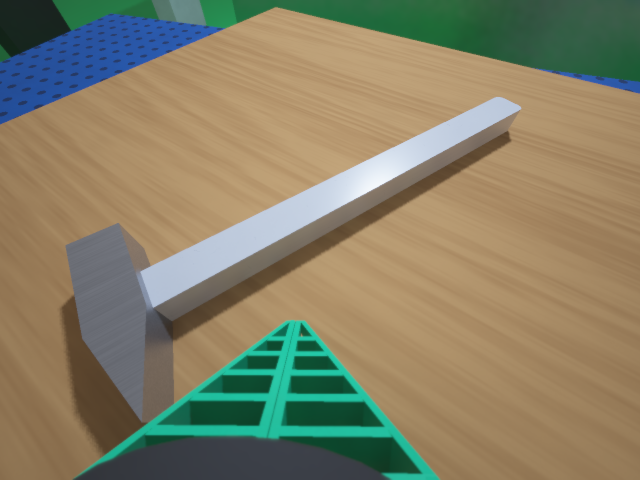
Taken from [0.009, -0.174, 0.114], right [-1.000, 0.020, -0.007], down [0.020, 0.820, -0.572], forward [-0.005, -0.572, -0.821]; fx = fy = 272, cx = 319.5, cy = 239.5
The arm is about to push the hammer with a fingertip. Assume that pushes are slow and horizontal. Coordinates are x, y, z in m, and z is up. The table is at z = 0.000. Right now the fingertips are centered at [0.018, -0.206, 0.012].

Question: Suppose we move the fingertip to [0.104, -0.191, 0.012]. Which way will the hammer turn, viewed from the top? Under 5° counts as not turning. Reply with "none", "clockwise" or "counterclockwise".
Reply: clockwise
